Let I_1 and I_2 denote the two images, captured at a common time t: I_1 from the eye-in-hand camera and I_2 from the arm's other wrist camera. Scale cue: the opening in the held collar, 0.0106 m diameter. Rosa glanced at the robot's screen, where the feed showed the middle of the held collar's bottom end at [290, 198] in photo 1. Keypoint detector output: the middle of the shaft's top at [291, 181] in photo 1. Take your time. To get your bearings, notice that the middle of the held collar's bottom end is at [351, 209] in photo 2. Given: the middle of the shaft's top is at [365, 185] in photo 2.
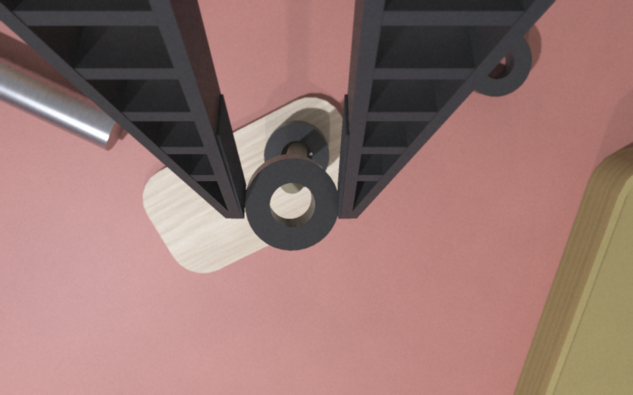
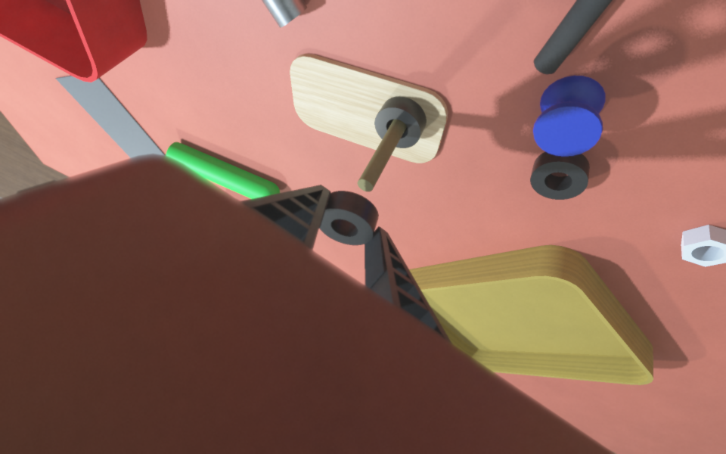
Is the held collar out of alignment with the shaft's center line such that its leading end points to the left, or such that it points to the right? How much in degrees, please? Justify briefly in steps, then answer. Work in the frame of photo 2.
Leading end at [351, 209]
10 mm back along its center line: [343, 230]
If it were straight, that would be at [340, 229]
The difference has a component of 3.4 px to the right
At about 2.69 px/mm, that's 3.4 / 2.69 = 1.3 mm
Its rear end leans asin(1.3 / 10) = 7° that way, so its leading end points to the left
Answer: left, 7 degrees
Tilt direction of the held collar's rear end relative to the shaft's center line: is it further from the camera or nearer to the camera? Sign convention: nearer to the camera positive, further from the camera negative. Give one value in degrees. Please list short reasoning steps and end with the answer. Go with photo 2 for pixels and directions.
Leading end at [351, 209]
10 mm back along its center line: [343, 230]
If it were straight, that would be at [340, 229]
The difference has a component of 0.6 px nearer to the camera
At about 1.35 px/mm, that's 0.6 / 1.35 = 0.4 mm
Its rear end leans asin(0.4 / 10) = 2° that way, so its leading end points further from the camera
Answer: 2
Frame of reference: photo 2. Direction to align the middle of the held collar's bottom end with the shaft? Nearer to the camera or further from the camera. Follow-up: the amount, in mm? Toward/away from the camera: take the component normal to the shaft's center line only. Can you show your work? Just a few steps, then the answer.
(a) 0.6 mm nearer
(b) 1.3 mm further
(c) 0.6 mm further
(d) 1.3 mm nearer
Photo 2: leading end at [351, 209], shaft at [365, 185]
Photo 1: leading end at [290, 198], shaft at [291, 181]
Let g be the gap along the axis, d the offset away from photo 2's camera, and s the offset to the right in photo 2
s ≈ -0.1 mm
In photo 2 it looks 10.7 mm out along the axis: 0.79 g + 0.61 d = 10.7
In photo 1 it looks 4.1 mm out along the axis: 0.23 g + 0.9 d - 0.37 s = 4.1
Solving: g = 12.5 mm, d = 1.3 mm
Answer: d
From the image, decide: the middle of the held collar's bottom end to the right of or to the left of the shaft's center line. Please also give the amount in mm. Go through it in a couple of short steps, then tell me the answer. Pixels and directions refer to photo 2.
Leading end at [351, 209], shaft at [365, 185]
Gap along the axis ≈ 12.6 mm
Pushed straight on, it lands at [363, 187]
Its miss has a component of 0.4 px to the left
Scale that way ≈ 2.49 px/mm
Offset = 0.4 / 2.49 = 0.2 mm
Answer: left, 0.2 mm
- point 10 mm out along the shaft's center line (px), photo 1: [290, 190]
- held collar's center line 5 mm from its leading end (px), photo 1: [291, 201]
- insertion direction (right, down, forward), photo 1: [0.00, -0.26, 0.97]
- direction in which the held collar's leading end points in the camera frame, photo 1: [-0.11, -0.19, 0.98]
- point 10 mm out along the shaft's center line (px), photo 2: [355, 203]
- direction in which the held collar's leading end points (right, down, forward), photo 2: [0.27, -0.78, 0.56]
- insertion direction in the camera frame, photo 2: [0.39, -0.75, 0.53]
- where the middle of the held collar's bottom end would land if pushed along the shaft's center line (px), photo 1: [292, 186]
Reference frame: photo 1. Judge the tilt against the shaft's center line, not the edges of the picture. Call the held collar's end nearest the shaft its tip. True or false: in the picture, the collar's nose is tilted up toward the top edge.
False
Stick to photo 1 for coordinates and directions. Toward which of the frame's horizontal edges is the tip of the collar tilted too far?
Toward the bottom edge
